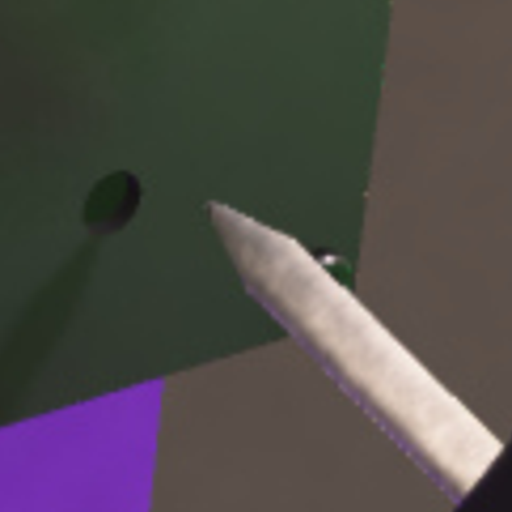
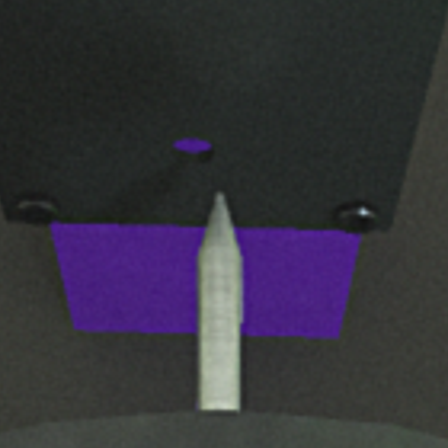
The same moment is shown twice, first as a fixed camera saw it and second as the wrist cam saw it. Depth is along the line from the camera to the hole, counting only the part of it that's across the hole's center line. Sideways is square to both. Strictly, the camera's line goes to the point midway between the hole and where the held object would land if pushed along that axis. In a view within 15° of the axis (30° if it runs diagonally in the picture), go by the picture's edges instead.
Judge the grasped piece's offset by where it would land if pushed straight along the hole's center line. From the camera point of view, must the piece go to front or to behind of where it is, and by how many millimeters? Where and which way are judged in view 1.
To front, 1.1 mm

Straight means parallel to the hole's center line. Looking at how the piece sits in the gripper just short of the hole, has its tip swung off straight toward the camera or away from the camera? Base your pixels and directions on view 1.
Its tip has swung 8° toward the camera.

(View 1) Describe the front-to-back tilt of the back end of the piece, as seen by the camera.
Leaning away from the camera

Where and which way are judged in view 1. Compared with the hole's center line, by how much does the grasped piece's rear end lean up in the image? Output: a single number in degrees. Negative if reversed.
-7

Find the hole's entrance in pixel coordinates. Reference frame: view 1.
[112, 203]

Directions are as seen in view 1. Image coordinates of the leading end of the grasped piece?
[210, 205]

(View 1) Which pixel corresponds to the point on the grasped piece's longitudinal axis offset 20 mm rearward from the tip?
[363, 358]

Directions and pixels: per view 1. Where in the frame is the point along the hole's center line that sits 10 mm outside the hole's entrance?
[184, 259]

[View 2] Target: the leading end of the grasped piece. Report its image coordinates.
[219, 194]

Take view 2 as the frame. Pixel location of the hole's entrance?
[191, 152]

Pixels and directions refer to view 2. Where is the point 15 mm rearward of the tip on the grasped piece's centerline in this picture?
[218, 310]

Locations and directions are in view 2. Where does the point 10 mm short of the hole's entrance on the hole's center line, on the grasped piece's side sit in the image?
[188, 220]

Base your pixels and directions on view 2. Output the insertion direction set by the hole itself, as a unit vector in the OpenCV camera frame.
[0.04, -0.96, 0.28]

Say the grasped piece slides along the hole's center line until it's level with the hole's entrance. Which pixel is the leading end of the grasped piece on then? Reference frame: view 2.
[221, 140]

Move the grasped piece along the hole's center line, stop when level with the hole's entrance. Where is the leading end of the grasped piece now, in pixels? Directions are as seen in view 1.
[153, 162]

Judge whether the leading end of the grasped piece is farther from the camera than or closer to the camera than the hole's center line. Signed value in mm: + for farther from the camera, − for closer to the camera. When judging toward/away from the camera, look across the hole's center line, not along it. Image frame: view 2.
-2.9

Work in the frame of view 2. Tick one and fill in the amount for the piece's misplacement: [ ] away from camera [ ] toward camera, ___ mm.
Toward camera, 2.9 mm

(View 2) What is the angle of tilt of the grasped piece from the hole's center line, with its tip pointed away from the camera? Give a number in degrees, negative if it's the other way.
-11

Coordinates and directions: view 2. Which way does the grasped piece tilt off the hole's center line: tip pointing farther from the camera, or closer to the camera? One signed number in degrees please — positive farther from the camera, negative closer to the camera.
-11

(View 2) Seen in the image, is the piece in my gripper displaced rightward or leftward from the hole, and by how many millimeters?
Rightward, 3.8 mm

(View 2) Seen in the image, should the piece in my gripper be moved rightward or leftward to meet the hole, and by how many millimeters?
Leftward, 3.8 mm
